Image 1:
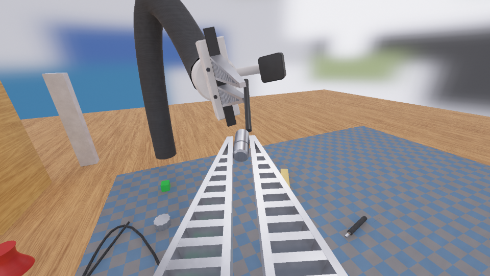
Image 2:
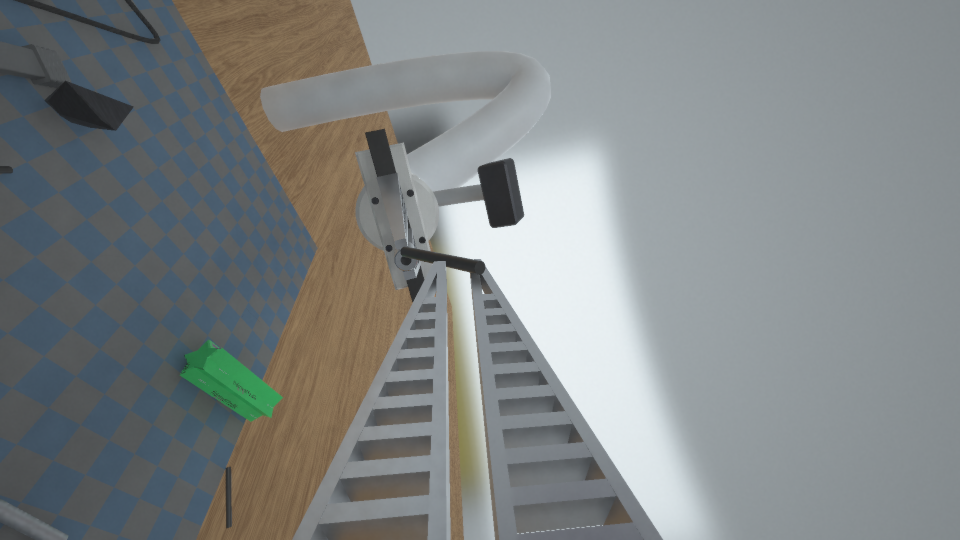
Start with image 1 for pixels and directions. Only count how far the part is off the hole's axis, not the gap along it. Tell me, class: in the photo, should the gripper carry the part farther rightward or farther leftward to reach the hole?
It should carry it farther leftward.
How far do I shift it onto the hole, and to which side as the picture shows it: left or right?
4.4 mm to the left
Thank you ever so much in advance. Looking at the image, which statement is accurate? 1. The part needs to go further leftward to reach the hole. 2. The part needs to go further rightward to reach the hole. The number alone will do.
1
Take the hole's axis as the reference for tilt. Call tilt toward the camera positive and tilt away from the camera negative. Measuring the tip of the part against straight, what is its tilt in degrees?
-27°
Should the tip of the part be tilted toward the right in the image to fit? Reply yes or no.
no
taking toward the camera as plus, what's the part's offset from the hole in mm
+1.0 mm
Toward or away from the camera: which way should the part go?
Away from the camera
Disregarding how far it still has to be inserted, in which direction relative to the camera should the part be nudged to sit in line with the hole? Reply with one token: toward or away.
away
